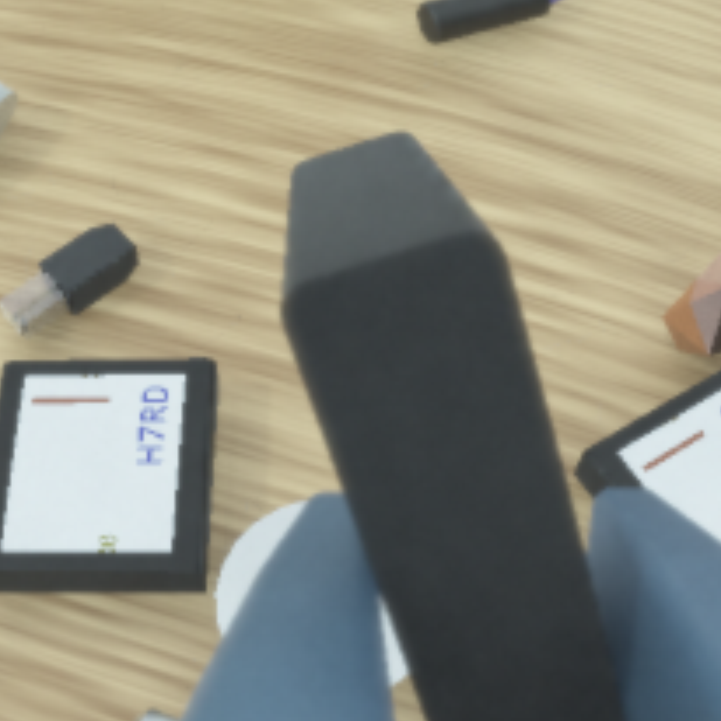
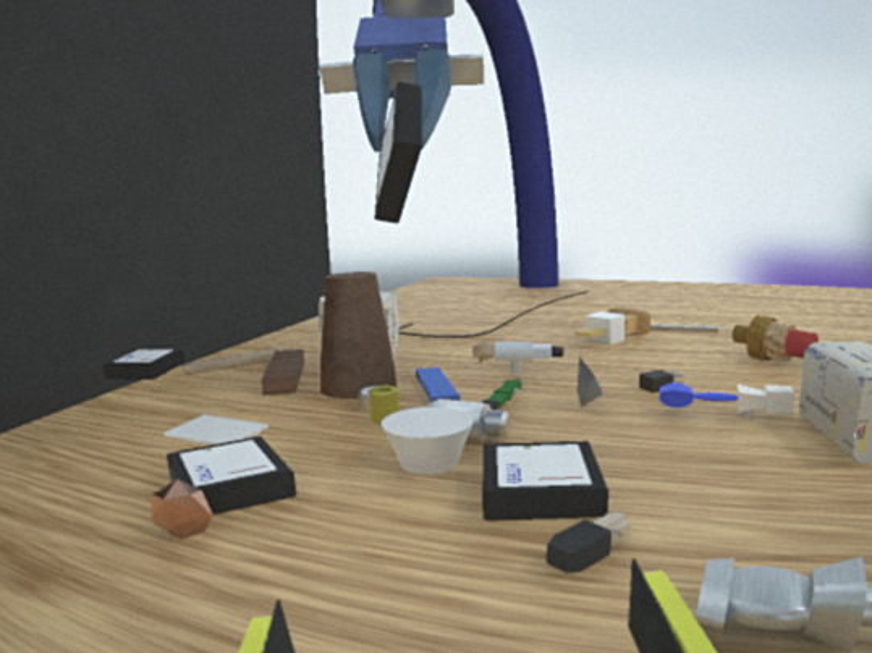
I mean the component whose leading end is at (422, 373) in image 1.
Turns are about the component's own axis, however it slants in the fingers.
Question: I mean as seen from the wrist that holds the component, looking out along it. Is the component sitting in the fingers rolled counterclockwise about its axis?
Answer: yes
